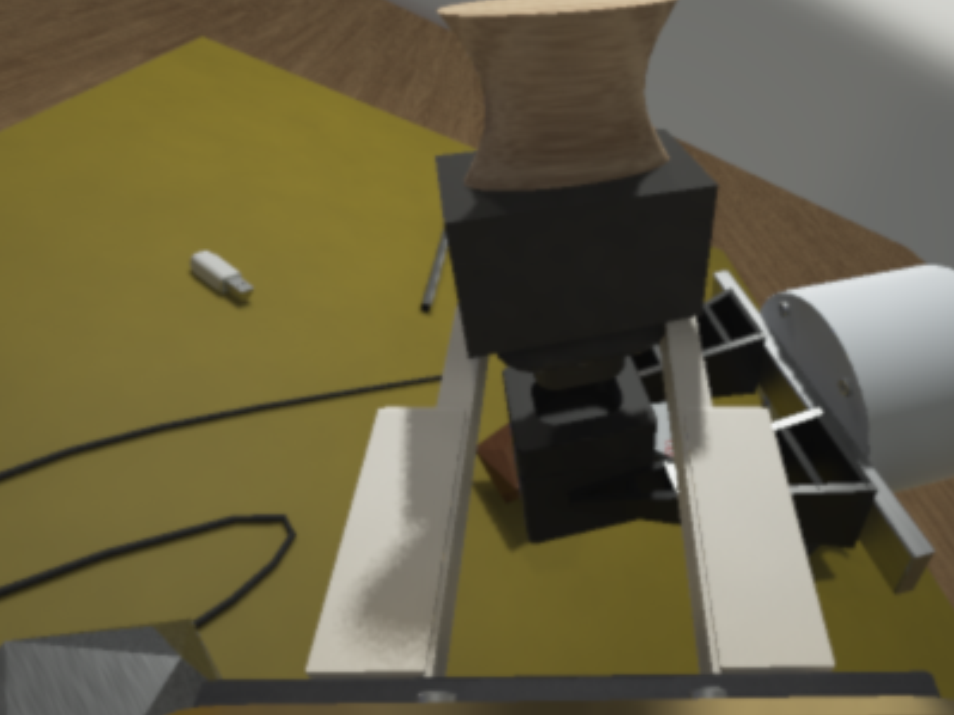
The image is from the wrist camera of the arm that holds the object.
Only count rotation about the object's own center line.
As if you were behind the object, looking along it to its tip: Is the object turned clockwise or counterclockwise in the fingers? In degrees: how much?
counterclockwise, 14 deg

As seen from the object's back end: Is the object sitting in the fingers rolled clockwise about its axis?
no

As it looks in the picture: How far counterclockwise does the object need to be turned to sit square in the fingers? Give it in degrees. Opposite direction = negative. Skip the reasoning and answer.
-14

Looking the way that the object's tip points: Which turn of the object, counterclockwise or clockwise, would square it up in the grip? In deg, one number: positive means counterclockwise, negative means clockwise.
-14
